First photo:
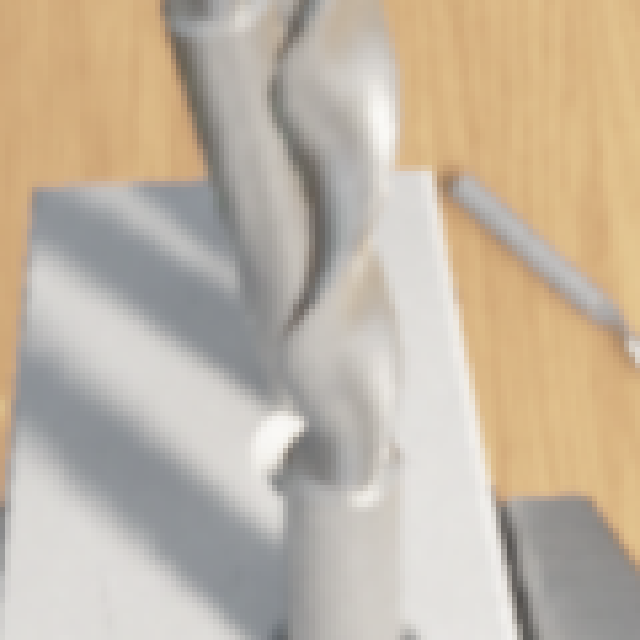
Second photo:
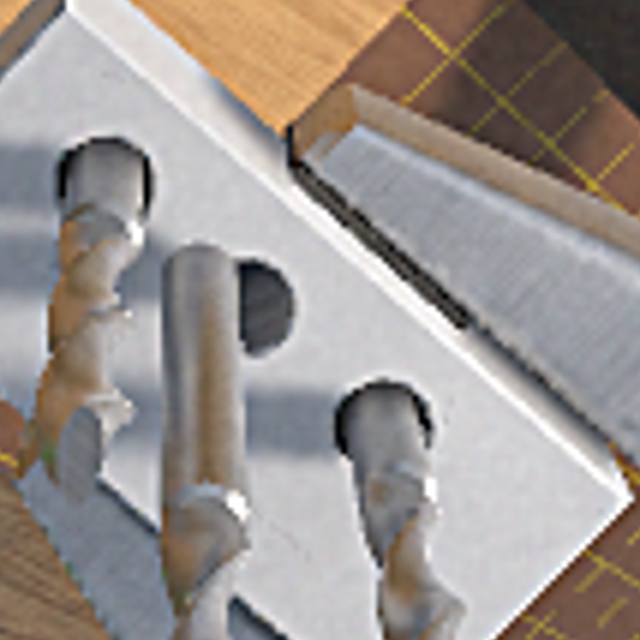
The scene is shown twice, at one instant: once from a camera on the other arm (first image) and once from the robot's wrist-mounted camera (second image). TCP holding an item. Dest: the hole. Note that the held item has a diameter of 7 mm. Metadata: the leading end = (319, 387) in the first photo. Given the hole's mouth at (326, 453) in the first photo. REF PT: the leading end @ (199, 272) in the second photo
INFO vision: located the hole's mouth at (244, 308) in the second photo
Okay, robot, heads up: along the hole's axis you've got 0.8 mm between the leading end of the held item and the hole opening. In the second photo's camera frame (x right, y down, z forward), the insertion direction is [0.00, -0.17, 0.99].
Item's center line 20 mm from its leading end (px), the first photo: (265, 186)
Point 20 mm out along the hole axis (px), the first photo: (320, 212)
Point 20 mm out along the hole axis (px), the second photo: (251, 389)
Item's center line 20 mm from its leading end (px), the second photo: (201, 398)
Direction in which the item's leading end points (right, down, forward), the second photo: [0.00, -0.38, 0.92]
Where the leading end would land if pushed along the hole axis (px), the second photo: (199, 269)
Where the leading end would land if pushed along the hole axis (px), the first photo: (320, 395)
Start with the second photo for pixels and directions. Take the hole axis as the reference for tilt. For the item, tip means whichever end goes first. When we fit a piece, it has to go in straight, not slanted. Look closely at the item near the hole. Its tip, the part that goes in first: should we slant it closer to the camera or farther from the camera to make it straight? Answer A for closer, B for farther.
B
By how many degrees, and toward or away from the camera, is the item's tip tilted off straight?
13 degrees, toward the camera.
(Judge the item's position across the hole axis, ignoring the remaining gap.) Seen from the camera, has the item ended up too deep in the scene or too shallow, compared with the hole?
Too shallow
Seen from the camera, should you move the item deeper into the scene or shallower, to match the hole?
Deeper
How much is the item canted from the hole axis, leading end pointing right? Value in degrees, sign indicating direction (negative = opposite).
1
